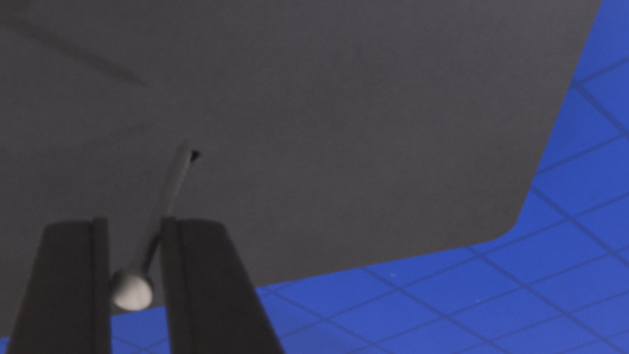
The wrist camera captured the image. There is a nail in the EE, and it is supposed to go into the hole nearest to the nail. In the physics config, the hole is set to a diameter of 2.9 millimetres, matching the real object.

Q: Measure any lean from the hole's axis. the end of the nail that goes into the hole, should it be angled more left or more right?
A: left
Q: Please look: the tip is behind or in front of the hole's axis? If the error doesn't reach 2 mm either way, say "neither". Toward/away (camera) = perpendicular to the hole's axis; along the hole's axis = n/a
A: in front
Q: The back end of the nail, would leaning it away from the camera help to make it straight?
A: Yes
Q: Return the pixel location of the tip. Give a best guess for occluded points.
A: [188, 140]
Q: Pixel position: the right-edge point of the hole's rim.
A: [199, 156]
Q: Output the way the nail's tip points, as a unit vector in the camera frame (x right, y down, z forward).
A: [0.27, -0.43, 0.86]
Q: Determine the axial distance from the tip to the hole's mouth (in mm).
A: 6.1 mm
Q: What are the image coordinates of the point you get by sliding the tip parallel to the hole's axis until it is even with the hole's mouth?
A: [177, 100]
